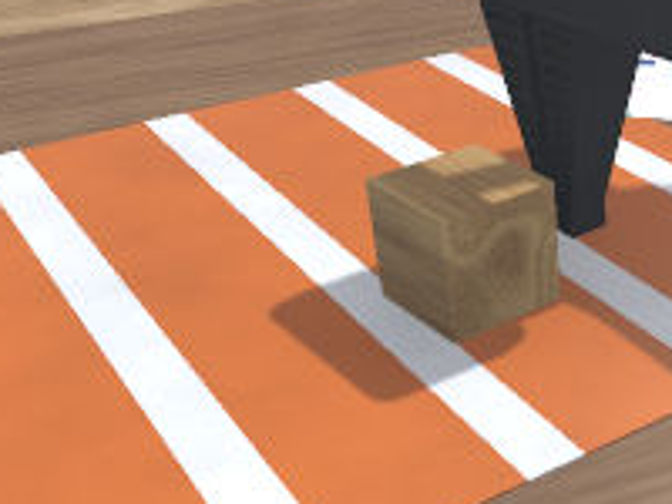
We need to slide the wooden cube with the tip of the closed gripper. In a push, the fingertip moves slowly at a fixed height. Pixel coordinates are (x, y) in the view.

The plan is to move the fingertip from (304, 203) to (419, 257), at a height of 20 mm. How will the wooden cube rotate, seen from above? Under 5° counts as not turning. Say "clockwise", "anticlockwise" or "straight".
anticlockwise
